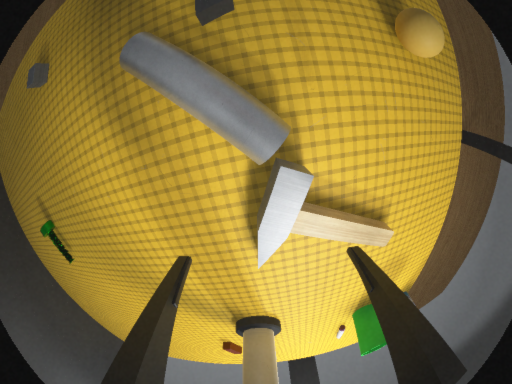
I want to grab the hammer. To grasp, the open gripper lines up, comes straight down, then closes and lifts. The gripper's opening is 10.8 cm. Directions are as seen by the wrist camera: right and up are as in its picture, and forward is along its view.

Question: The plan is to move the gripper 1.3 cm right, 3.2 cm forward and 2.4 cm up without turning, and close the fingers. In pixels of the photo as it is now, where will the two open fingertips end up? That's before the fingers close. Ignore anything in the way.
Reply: [218, 217] and [344, 211]

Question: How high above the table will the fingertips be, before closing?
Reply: 3.2 cm

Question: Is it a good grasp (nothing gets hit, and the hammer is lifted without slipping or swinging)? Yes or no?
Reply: No
